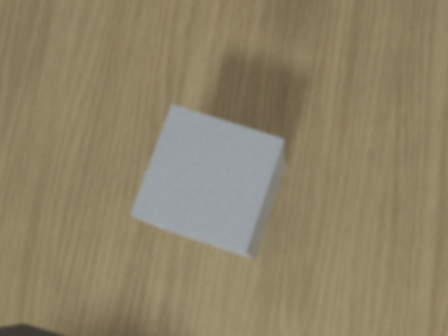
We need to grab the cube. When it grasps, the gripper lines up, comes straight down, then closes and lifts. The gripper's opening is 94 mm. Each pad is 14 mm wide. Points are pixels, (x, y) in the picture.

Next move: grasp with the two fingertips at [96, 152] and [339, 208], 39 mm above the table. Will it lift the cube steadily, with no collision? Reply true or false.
true
